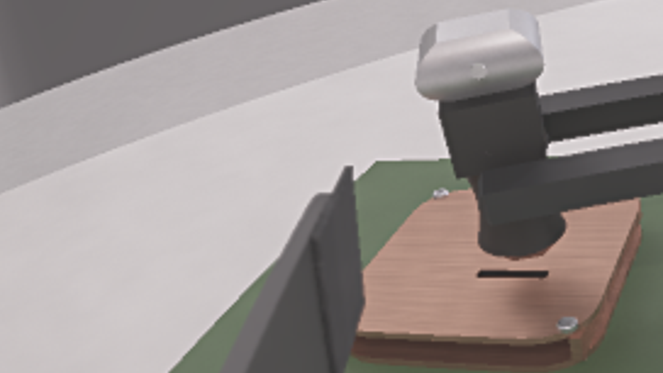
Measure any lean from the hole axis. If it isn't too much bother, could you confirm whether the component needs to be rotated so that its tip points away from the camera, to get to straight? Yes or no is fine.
No
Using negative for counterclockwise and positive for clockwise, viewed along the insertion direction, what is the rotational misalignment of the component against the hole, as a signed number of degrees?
-19°
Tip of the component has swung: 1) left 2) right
2
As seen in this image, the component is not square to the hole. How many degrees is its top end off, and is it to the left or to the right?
3 degrees, to the left
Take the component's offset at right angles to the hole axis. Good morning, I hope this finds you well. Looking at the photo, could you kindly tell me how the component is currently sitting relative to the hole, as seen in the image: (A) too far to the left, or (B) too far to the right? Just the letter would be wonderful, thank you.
B
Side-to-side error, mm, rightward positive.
5 mm
